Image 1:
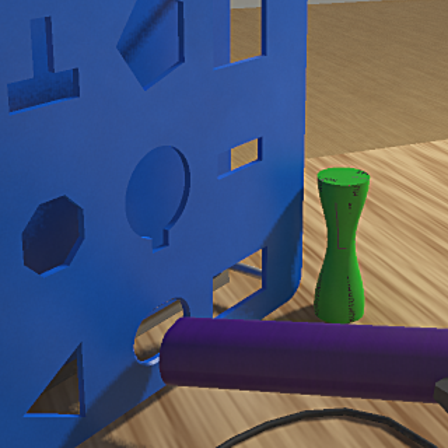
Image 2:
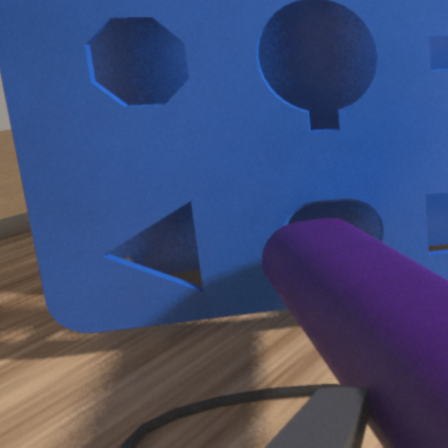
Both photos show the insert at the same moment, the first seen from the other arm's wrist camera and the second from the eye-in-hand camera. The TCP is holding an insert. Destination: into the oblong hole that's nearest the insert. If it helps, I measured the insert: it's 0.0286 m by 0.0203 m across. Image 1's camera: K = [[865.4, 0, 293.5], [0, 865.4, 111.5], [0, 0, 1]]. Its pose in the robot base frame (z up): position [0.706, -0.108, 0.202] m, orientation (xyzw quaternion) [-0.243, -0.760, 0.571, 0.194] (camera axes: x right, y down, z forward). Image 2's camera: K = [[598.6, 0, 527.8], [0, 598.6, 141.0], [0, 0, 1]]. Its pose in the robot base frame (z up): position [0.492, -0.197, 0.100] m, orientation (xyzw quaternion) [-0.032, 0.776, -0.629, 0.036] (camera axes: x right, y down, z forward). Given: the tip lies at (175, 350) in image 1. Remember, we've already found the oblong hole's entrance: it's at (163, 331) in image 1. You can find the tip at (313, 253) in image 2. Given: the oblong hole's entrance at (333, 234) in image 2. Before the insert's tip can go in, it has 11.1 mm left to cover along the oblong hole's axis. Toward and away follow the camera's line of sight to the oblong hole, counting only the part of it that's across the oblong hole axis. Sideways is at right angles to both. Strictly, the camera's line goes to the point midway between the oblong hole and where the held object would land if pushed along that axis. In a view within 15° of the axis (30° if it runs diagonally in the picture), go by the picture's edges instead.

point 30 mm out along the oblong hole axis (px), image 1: (225, 356)
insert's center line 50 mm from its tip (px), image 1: (307, 357)
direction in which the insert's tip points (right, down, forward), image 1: [-0.96, 0.03, 0.29]
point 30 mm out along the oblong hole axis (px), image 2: (326, 272)
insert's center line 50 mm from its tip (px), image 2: (363, 298)
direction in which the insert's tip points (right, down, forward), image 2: [-0.53, -0.04, 0.85]
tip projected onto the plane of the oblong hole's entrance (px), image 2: (316, 240)
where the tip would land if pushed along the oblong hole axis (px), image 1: (153, 340)

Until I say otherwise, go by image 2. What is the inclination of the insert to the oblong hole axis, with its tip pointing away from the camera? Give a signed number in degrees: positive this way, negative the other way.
12.4

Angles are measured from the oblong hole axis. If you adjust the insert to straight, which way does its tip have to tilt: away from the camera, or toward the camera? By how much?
Toward the camera, 12.4 degrees

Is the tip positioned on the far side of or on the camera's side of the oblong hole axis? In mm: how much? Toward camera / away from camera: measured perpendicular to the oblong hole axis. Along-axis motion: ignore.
far side, 3.0 mm

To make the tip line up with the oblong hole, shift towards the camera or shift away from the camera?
towards
